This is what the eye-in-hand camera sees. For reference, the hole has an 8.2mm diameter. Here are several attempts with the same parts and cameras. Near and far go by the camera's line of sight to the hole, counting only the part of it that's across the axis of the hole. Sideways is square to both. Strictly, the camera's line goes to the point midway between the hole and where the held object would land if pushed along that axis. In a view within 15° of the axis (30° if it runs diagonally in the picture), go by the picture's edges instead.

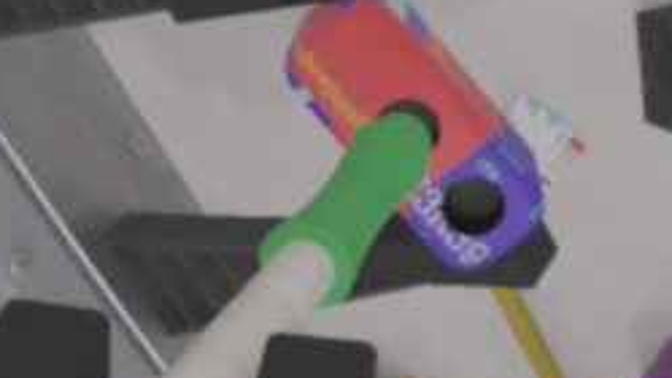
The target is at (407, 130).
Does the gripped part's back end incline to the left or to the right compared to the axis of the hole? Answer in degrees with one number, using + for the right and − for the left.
-16
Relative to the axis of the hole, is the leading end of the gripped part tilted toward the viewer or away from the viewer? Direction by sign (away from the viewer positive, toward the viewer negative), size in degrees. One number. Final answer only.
-7

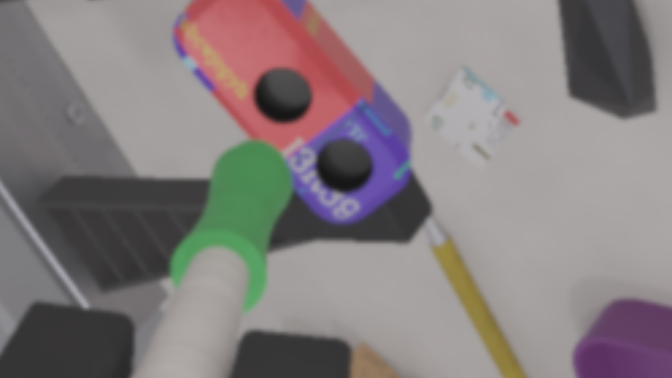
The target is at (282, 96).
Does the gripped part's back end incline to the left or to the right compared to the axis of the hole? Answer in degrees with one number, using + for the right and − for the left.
0
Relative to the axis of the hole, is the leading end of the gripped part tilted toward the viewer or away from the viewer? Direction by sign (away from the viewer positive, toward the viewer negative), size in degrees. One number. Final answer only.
0

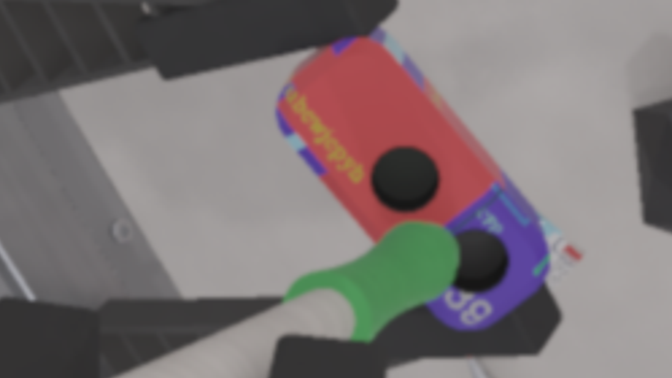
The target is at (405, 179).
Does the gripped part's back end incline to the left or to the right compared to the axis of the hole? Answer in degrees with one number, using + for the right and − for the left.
-20
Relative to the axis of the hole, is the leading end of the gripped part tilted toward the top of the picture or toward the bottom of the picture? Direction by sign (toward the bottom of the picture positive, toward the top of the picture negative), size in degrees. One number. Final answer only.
3

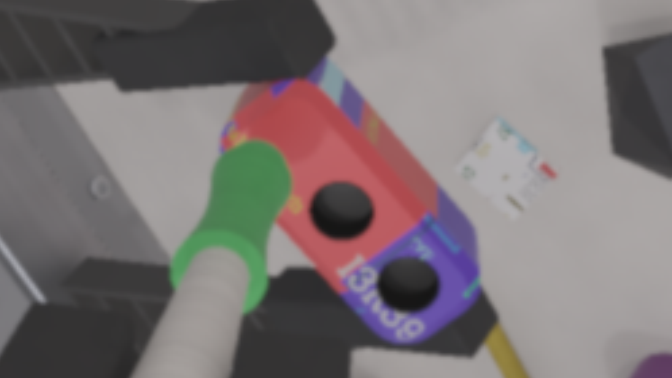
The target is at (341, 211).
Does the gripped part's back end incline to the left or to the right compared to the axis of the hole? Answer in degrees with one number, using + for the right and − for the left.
0
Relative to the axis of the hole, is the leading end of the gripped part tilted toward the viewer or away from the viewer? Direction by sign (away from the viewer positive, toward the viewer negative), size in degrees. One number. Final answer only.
0

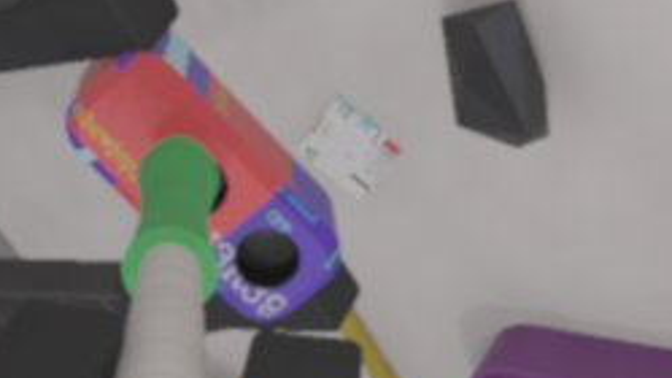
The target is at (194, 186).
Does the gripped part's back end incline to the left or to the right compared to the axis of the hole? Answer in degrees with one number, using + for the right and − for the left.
1

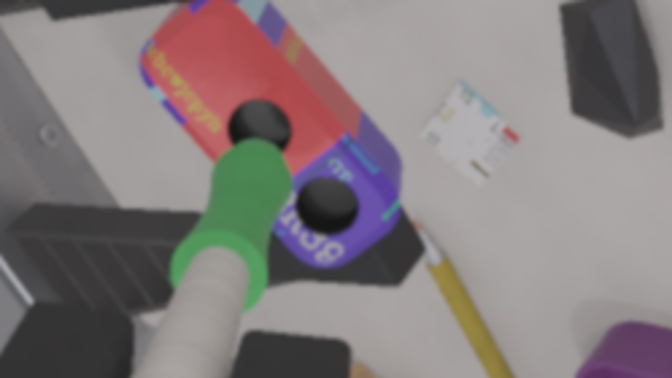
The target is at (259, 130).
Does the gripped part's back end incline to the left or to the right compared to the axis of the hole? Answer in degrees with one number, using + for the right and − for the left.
0
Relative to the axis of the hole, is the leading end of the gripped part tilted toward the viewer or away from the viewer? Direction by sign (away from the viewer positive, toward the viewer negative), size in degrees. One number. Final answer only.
0

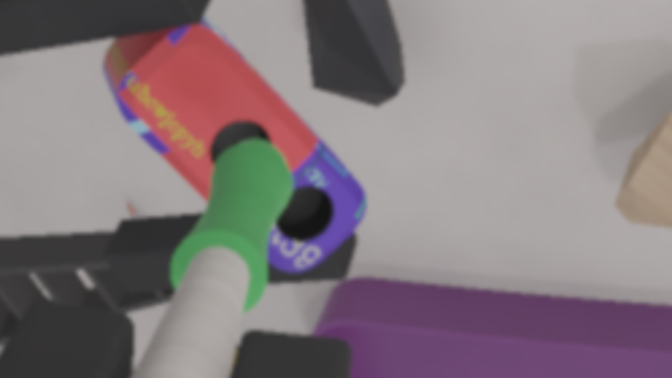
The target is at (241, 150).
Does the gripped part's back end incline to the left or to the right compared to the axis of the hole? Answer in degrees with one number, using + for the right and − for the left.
-21

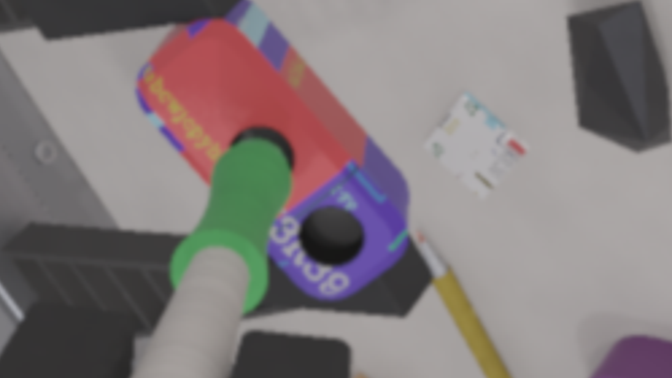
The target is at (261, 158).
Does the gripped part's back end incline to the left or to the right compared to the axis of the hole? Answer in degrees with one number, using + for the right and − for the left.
0
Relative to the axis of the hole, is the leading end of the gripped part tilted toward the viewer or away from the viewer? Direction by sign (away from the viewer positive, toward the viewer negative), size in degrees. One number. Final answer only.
0
